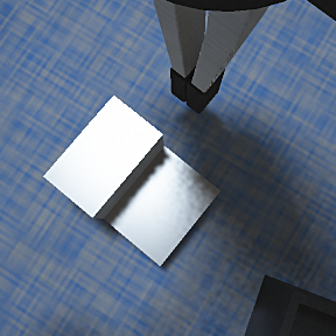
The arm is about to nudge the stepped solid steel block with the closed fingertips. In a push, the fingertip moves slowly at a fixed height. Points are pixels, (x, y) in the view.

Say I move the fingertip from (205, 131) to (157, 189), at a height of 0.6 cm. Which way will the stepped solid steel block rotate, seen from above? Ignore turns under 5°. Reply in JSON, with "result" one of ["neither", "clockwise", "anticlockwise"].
{"result": "clockwise"}

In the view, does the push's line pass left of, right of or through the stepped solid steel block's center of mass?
Right of it

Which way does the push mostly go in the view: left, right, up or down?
down
